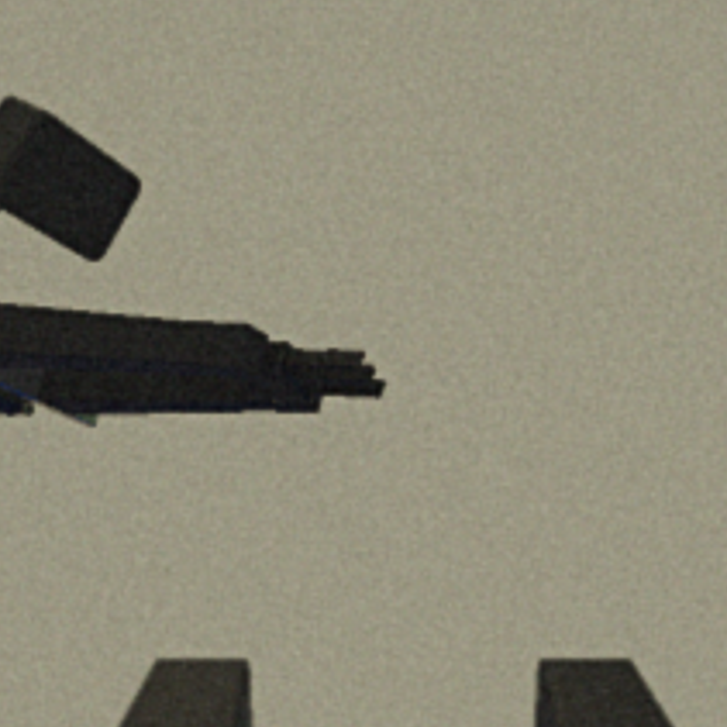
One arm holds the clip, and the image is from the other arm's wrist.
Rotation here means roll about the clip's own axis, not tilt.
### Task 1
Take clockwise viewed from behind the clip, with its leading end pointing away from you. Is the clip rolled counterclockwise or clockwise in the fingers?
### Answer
Counterclockwise
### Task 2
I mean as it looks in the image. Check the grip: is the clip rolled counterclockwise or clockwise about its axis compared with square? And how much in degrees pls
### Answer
Clockwise, 15 deg
